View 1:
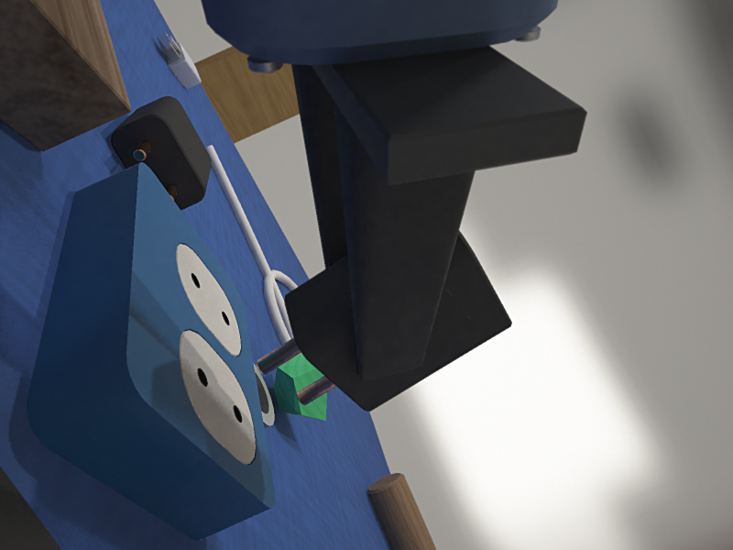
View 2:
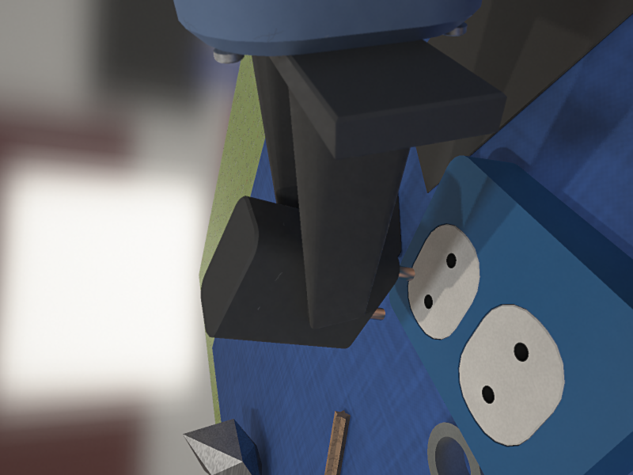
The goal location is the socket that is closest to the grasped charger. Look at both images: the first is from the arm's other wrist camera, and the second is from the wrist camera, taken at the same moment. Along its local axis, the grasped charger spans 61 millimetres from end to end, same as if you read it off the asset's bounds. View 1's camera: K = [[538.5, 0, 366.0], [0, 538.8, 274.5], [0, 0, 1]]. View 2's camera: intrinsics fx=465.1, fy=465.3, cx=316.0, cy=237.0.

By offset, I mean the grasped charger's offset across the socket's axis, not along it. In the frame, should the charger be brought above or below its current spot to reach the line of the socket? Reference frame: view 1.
Above
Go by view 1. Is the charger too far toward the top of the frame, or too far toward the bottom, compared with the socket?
Too far toward the bottom
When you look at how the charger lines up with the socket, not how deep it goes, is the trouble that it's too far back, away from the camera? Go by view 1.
Yes
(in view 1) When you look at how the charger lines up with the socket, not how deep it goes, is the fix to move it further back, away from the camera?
No
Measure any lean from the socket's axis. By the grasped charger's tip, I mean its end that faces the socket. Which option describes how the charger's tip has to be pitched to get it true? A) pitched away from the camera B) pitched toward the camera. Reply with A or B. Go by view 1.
B
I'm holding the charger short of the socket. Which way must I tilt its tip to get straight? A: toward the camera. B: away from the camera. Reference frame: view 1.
A
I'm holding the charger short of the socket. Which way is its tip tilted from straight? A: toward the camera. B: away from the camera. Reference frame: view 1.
B
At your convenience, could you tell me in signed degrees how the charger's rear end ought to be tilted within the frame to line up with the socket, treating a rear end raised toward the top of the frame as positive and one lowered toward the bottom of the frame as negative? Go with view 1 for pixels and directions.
-7.5°
